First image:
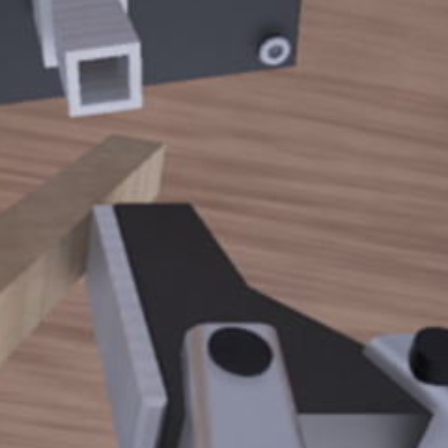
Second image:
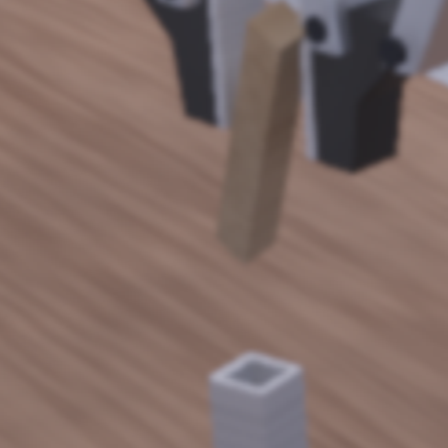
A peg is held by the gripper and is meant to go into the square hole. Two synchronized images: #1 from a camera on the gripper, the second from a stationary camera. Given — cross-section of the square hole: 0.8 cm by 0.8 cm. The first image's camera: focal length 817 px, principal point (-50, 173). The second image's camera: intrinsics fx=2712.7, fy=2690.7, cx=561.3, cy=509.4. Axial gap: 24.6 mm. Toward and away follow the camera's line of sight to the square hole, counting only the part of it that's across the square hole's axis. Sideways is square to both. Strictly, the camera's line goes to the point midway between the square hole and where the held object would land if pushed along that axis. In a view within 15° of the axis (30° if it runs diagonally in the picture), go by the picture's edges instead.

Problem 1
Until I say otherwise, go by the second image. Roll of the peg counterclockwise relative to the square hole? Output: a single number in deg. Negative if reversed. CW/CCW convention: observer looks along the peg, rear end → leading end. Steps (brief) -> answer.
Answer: Across its leading end, its midline runs from (230, 227) to (260, 254)
Matched to the square hole, that would run from (228, 229) to (262, 252)
So it's rolled about 9° clockwise
Answer: -9
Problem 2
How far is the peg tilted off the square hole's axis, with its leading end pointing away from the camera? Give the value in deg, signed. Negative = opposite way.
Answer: 31
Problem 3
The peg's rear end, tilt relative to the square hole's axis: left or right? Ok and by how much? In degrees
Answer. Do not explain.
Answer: 8° right
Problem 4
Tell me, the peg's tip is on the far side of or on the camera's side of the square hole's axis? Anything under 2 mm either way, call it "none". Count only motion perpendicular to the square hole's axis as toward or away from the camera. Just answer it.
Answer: none
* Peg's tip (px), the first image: (135, 163)
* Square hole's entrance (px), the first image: (104, 80)
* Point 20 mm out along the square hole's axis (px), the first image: (127, 146)
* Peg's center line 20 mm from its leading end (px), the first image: (85, 208)
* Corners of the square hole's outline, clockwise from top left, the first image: (77, 61), (129, 54), (130, 99), (80, 106)
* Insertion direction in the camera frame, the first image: [0.00, -0.55, 0.84]
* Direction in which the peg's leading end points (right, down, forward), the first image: [0.47, -0.26, 0.84]
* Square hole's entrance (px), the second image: (255, 373)
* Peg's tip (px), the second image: (245, 241)
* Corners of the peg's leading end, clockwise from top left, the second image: (215, 238), (246, 216), (275, 243), (244, 265)
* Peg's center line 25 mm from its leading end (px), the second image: (260, 150)
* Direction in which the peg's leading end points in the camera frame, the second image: [-0.19, 0.49, 0.85]
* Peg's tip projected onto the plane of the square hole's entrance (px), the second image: (254, 373)
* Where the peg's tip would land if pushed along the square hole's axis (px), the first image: (105, 79)
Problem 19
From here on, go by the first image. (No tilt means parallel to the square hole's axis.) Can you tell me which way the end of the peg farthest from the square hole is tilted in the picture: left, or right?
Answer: Left
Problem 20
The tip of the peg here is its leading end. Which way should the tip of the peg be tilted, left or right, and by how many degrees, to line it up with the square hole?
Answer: Left, 20 degrees
